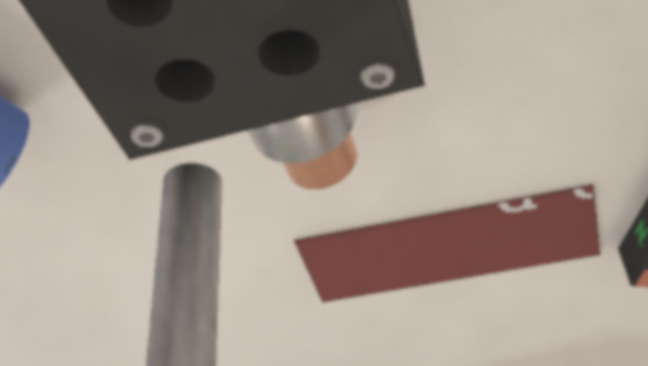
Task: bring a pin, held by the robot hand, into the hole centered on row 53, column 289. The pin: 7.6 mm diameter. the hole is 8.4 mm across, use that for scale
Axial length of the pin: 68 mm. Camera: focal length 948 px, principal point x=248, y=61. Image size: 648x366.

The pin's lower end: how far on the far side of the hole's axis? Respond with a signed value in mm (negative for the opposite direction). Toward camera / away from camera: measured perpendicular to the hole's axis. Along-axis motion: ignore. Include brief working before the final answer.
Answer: Tip at x=192, y=182, hole at x=289, y=53
Gap along the axis ≈ 15.7 mm
Pushed straight in, it lands at x=197, y=94
Its miss has a component of 41.4 px farther from the camera
Scale that way ≈ 5.3 px/mm
Offset = 41.4 / 5.3 = 7.8 mm
Final answer: 7.8
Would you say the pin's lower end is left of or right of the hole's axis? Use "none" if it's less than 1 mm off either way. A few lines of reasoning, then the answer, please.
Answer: Tip at x=192, y=182, hole at x=289, y=53
Gap along the axis ≈ 15.7 mm
Pushed straight in, it lands at x=197, y=94
Its miss has a component of 91.5 px left
Scale that way ≈ 7.36 px/mm
Offset = 91.5 / 7.36 = 12.4 mm
Final answer: left
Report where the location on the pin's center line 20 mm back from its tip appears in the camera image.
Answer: x=183, y=321
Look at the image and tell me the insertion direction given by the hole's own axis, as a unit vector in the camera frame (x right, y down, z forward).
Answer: [0.00, -0.68, 0.73]
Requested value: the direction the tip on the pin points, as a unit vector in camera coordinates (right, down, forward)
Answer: [0.01, -0.68, 0.73]
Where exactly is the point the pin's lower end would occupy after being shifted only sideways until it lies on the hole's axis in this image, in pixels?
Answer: x=293, y=141
